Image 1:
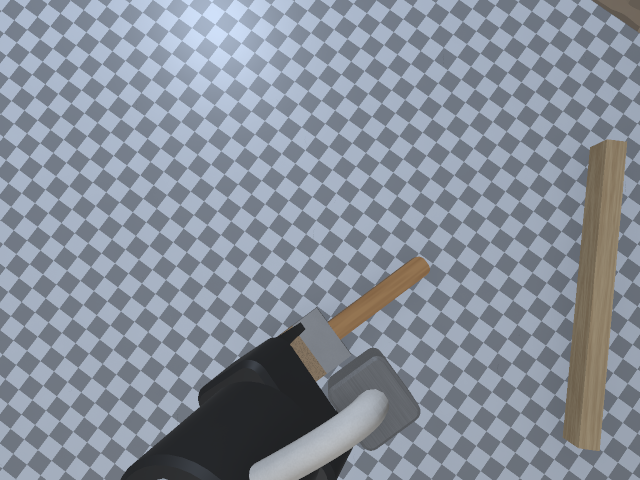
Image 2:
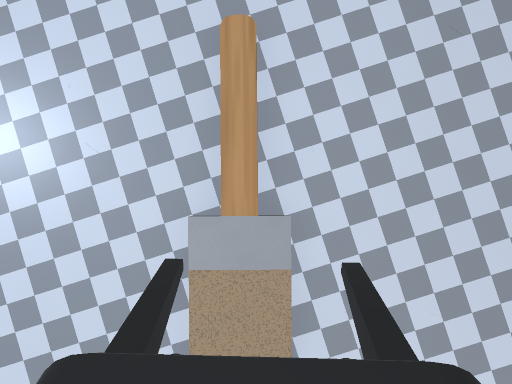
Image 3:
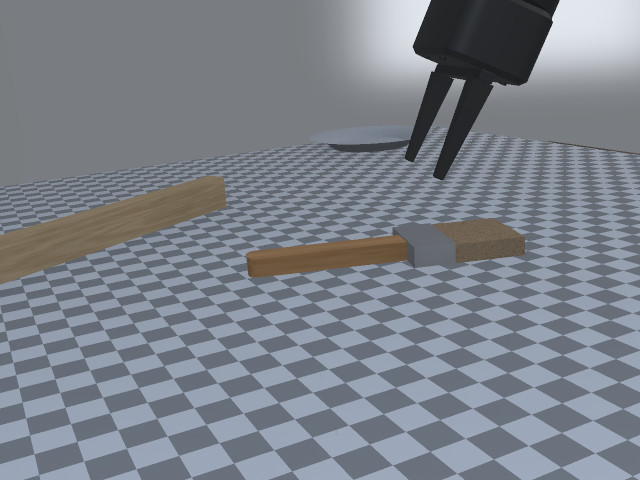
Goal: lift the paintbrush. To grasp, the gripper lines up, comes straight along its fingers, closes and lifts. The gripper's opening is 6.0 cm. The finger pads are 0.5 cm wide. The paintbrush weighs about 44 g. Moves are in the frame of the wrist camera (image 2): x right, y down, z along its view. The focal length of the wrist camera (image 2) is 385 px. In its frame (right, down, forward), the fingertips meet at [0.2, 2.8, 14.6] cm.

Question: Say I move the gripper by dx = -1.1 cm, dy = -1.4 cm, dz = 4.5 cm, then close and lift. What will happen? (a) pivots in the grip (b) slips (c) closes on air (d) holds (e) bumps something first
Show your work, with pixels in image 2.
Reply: Open fingertips: [177, 219] and [298, 221]
Their height above the table: 0.9 cm
Way in: clear.
The fingers overlap it by 0.6 cm from their tips.
Width at the pads: 4.9 cm
Once gripped, the pads press on it head-on.
Weight: about 44 g
Center of mass: [240, 222]
The pads can hold that.
Answer: d

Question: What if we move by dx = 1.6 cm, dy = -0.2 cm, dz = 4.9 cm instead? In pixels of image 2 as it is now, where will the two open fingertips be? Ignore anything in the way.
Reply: [233, 241] and [351, 243]

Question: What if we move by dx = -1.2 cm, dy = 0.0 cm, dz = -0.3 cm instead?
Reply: [148, 265] and [310, 268]

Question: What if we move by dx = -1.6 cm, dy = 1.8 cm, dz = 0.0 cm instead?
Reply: [141, 310] and [298, 314]

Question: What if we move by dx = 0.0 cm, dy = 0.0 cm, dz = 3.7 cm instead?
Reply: [198, 248] and [323, 251]
